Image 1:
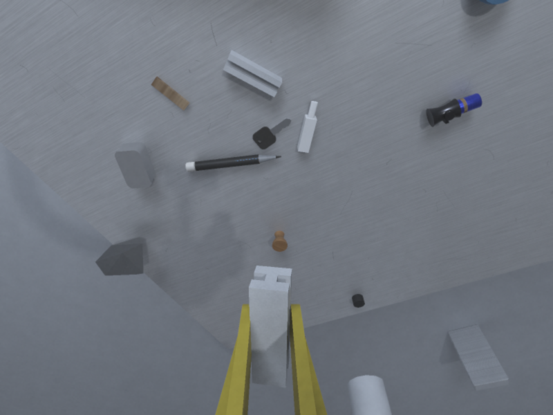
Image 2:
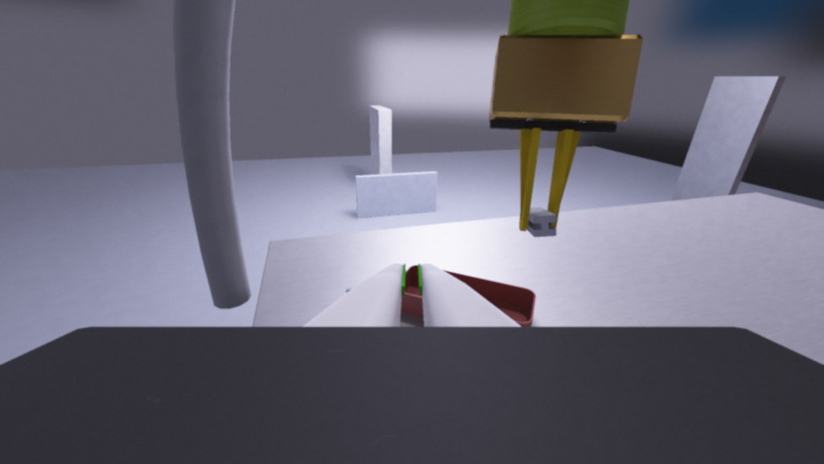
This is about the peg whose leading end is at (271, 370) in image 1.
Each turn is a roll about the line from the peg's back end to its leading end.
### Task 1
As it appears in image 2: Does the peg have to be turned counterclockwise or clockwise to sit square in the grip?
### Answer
Clockwise
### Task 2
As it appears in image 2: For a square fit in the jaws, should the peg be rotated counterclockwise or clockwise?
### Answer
Clockwise
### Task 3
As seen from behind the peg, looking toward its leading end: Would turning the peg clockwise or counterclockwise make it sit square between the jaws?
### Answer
Counterclockwise
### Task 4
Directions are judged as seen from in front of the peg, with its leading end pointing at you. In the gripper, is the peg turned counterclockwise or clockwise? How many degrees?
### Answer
Counterclockwise, 9°
